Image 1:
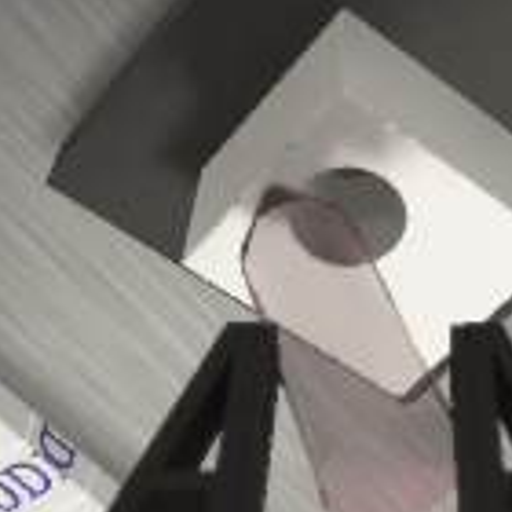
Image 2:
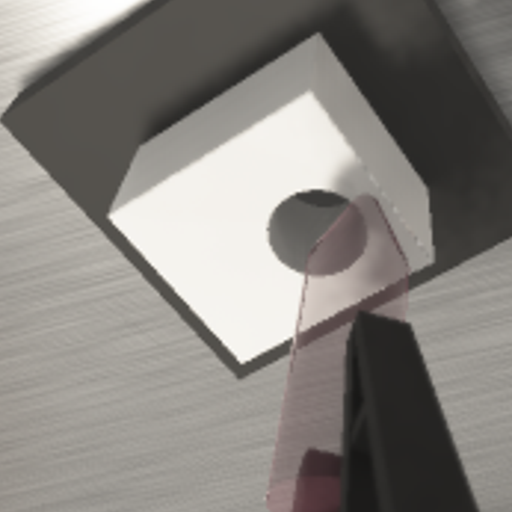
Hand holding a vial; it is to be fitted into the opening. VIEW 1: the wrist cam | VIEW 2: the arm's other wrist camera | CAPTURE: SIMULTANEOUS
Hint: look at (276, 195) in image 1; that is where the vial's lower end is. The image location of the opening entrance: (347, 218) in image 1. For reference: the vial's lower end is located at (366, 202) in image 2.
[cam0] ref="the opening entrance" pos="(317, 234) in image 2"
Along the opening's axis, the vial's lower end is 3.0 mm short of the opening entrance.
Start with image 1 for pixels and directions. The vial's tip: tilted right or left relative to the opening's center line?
left
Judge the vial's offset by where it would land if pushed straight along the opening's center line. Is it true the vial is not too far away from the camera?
Yes
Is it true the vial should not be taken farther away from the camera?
No
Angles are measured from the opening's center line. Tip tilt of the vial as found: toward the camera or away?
As found, the tip is tilted 2° away from the camera.
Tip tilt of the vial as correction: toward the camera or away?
As correction, the tip should be tilted 2° toward the camera.
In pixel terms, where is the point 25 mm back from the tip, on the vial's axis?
(315, 286)
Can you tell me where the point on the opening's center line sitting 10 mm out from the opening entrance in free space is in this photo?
(346, 253)
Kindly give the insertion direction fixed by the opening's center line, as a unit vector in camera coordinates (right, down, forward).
[-0.02, -0.54, 0.84]
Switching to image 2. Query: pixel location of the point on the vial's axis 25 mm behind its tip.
(353, 307)
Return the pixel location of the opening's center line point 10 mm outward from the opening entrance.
(314, 262)
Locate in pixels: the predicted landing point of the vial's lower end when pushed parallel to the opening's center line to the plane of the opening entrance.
(366, 194)
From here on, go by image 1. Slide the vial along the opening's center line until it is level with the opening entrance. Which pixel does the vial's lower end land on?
(277, 185)
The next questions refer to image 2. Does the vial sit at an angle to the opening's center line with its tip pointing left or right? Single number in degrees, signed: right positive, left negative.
4
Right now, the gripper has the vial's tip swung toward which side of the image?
Right
